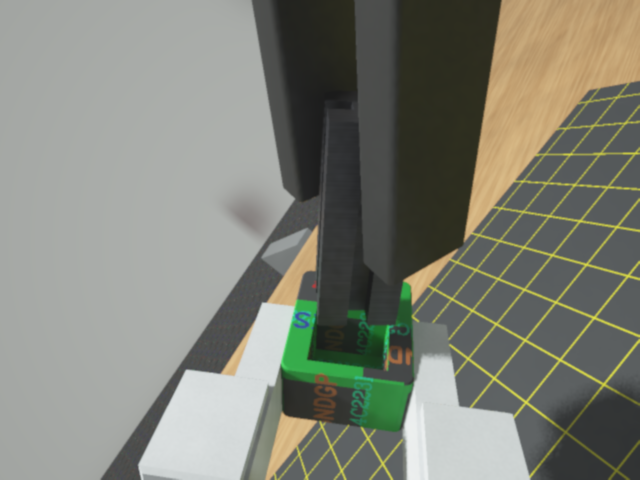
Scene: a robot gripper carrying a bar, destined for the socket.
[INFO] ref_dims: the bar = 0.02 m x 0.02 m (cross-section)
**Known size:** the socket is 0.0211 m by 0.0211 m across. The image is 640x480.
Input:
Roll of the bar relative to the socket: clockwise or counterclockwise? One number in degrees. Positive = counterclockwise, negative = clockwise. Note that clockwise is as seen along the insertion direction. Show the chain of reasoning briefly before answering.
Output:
Across its leading end, its midline runs from [316, 299] to [389, 299]
Matched to the socket, that would run from [316, 295] to [389, 303]
So it's rolled about 10° counterclockwise
So: 10
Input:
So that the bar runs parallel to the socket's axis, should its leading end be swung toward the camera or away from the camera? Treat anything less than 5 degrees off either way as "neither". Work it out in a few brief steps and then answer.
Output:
If it were straight, the bar would be seen about 47° from end-on
It's seen about 49° from end-on
Its back end leans 49 - 47 = 2° away from the camera, so its leading end points toward the camera
So: neither
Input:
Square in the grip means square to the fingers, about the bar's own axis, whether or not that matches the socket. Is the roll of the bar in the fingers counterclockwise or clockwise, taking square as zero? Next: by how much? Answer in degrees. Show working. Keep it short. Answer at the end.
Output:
Across its leading end, its midline runs from [316, 299] to [389, 299]
Square in the fingers, that would run from [322, 312] to [381, 287]
So it's rolled about 31° clockwise
So: clockwise, 31 degrees
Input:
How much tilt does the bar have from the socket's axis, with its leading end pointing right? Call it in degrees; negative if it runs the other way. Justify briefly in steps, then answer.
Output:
Leading end at [353, 299]
20 mm back along its center line: [359, 238]
If it were straight, that would be at [359, 240]
The difference has a component of 0.2 px right
At about 4.04 px/mm, that's 0.2 / 4.04 = 0.0 mm
Its back end leans asin(0.0 / 20) = 0° that way
So: 0
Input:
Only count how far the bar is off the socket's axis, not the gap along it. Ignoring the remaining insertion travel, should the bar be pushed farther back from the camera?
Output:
No.
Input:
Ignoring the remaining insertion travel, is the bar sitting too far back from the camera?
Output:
Yes.
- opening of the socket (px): [350, 334]
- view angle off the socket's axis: 43 degrees
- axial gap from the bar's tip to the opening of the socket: 8.8 mm
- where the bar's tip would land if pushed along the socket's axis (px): [350, 322]
